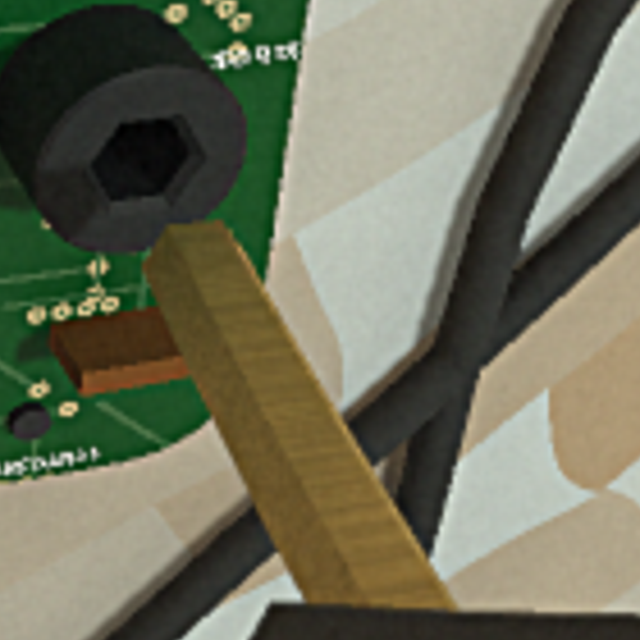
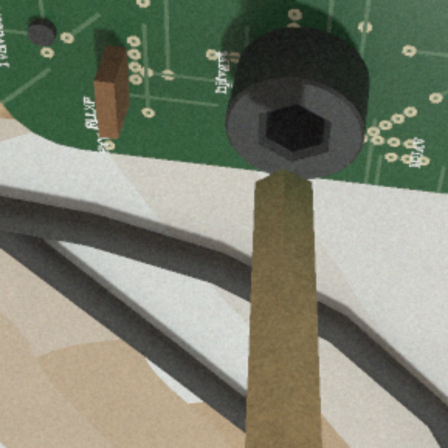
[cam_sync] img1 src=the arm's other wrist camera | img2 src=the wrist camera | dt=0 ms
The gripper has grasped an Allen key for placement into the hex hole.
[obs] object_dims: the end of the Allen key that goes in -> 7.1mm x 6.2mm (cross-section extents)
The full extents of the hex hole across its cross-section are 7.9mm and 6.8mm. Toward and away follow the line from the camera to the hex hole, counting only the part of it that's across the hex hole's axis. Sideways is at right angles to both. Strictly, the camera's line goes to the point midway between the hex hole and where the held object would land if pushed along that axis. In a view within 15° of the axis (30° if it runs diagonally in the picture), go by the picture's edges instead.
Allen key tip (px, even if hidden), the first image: [192, 258]
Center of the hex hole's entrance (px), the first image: [145, 166]
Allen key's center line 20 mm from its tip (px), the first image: [282, 429]
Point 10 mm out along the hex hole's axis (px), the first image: [206, 245]
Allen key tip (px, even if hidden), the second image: [283, 193]
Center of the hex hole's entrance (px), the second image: [294, 133]
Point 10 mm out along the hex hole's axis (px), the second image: [283, 195]
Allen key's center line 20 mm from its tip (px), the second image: [283, 318]
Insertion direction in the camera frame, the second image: [0.12, -0.69, 0.71]
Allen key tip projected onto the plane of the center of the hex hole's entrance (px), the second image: [295, 123]
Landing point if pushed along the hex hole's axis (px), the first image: [125, 168]
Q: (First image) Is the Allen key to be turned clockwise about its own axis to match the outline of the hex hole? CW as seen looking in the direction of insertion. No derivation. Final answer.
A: Yes
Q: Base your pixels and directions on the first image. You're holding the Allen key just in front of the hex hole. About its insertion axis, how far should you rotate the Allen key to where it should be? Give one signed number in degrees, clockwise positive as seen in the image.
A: +3.6°
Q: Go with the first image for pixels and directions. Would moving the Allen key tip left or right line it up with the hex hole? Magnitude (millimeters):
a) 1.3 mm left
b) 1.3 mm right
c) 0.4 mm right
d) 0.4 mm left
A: b
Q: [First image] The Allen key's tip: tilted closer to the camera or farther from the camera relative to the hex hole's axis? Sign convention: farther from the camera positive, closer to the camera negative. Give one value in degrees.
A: +11.4
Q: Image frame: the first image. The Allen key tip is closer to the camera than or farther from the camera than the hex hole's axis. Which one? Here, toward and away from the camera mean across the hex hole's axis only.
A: Closer
